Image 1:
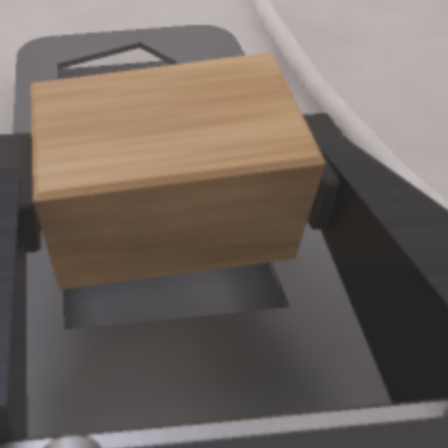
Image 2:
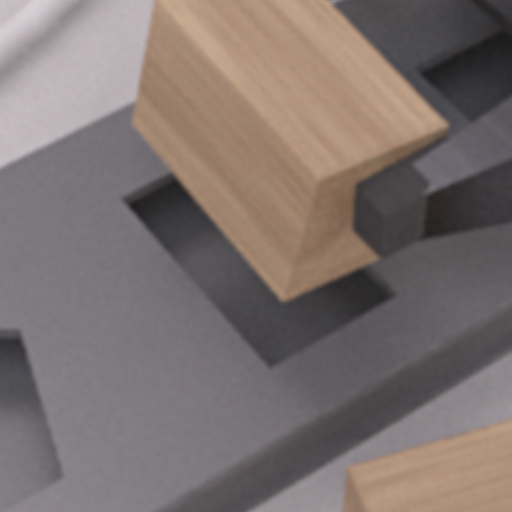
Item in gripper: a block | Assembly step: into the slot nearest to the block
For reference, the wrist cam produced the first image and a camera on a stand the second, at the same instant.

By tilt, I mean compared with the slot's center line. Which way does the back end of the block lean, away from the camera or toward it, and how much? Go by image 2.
Away from the camera, 3 degrees.

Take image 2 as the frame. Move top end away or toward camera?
toward

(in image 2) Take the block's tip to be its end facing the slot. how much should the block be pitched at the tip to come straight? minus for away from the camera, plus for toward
-3°

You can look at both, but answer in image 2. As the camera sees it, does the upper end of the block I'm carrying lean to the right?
Yes

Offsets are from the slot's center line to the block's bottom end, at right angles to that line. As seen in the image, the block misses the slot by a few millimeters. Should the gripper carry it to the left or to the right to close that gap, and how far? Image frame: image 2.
To the left, 1 mm

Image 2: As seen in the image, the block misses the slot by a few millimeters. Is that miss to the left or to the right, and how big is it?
To the right, 1 mm
